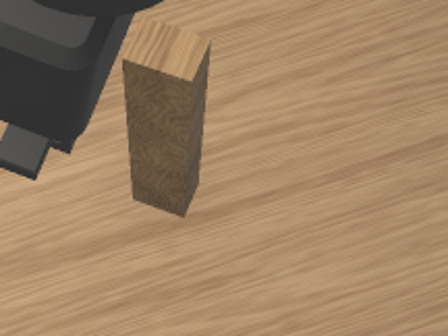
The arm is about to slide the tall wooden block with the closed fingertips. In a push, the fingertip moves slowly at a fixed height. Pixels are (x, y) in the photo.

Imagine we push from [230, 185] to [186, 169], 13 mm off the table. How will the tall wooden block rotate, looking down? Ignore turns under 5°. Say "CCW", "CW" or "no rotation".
CCW
